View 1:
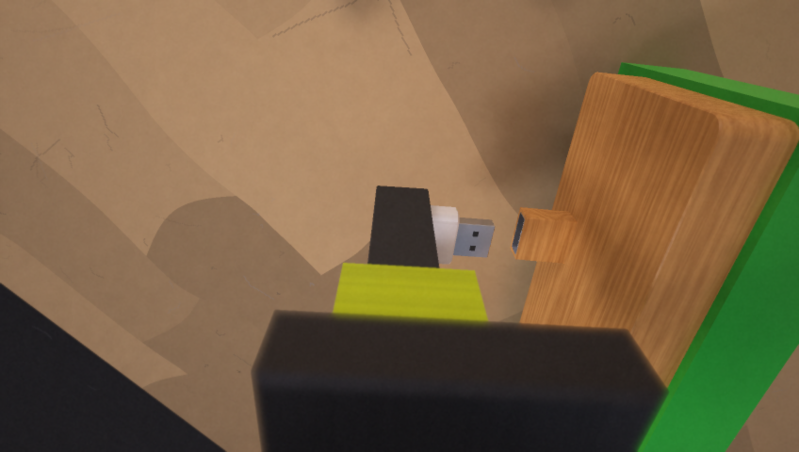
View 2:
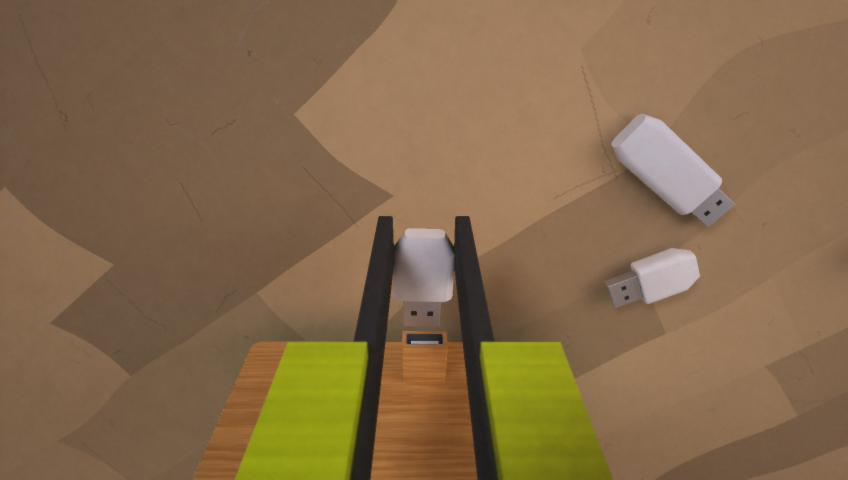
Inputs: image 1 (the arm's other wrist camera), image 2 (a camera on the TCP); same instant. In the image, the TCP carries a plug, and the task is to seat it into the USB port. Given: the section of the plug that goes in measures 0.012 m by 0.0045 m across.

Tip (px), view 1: [489, 238]
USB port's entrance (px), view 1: [518, 233]
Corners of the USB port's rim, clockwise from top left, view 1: [520, 212], [524, 219], [515, 253], [512, 246]
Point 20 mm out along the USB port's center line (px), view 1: [458, 228]
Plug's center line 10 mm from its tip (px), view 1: [459, 236]
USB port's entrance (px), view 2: [424, 338]
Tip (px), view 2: [421, 322]
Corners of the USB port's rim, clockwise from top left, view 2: [406, 333], [442, 334], [443, 344], [406, 344]
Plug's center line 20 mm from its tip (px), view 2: [423, 273]
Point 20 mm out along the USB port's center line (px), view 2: [426, 291]
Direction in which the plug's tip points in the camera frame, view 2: [-0.03, 0.86, 0.51]
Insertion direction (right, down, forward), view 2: [-0.03, 0.88, 0.48]
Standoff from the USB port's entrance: 9.7 mm
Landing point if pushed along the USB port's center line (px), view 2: [420, 344]
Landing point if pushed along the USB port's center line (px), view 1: [519, 241]
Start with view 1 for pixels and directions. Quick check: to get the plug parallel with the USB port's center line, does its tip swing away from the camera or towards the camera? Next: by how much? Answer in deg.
2° towards
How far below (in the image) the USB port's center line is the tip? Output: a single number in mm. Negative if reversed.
2.7
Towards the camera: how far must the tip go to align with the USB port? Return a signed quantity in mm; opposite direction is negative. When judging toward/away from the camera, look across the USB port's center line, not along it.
-2.0
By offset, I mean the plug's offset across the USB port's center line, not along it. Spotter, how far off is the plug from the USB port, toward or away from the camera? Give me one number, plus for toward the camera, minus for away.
+2.0 mm
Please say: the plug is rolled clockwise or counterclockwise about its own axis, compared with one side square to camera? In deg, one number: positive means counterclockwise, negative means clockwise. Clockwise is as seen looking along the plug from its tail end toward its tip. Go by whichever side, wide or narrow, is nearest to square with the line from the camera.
-30
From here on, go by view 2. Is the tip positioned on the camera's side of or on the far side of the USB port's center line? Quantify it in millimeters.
3.1 mm to the camera's side
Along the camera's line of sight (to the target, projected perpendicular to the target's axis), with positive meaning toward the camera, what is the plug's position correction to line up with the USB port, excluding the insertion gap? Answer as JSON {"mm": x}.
{"mm": -3.1}
